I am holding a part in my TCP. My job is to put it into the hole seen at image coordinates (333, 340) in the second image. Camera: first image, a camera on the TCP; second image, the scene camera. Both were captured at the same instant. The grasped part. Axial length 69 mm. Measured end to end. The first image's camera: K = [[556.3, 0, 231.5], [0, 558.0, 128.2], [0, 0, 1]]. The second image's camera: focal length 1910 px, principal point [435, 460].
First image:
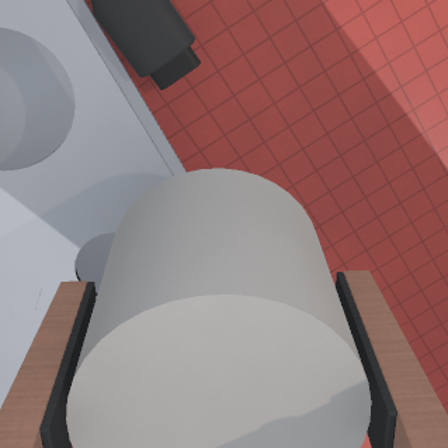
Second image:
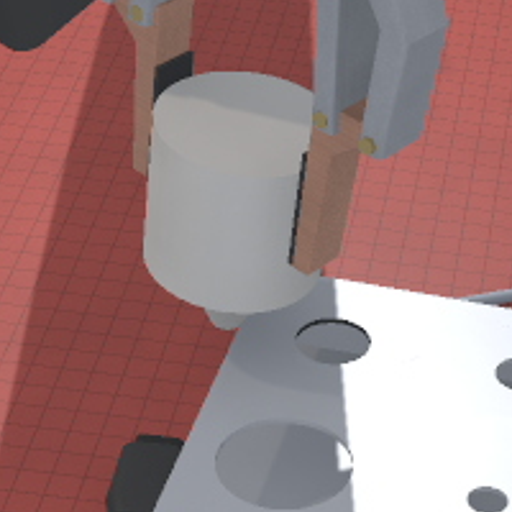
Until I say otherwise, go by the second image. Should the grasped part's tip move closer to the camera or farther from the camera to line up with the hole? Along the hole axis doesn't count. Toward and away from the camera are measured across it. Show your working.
The second image: tip at [226, 320], hole at [333, 340]
The first image: tip at [214, 215], hole at [114, 266]
Let g be the gap along the axis, d the offset away from the second image's camera, and s the offset to the right in the second image
s ≈ -31.4 mm
In the second image it looks 4.7 mm out along the axis: 0.79 g + 0.61 d + 0.02 s = 4.7
In the first image it looks 26.1 mm across the axis (right is positive): 0.78 d - 0.63 s = 26.1
Solving: g = 0.5 mm, d = 8.1 mm
Answer: Closer
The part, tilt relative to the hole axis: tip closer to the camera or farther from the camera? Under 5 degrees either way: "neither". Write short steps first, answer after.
Tip at [226, 320]
50 mm back along its center line: [241, 180]
If it were straight, that would be at [225, 176]
The difference has a component of 3.2 px closer to the camera
At about 1.98 px/mm, that's 3.2 / 1.98 = 1.6 mm
Its rear end leans asin(1.6 / 50) = 2° that way, so its tip points farther from the camera
Answer: neither
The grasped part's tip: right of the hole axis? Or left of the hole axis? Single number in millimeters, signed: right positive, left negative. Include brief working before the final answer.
Tip at [226, 320], hole at [333, 340]
Gap along the axis ≈ 0.6 mm
Pushed straight in, it lands at [226, 321]
Its miss has a component of 107.4 px left
Scale that way ≈ 3.42 px/mm
Offset = 107.4 / 3.42 = 31.4 mm
Answer: -31.4
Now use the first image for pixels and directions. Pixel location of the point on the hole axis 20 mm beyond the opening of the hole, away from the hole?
[109, 310]
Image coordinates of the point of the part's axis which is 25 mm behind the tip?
[216, 267]
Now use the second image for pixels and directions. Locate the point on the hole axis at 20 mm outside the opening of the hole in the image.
[335, 285]
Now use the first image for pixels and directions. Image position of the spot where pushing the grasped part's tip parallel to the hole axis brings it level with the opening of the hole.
[214, 214]
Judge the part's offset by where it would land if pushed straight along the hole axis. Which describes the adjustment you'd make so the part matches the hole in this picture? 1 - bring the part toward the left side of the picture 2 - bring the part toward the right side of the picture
1
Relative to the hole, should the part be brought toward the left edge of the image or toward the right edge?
It should be brought toward the left edge.
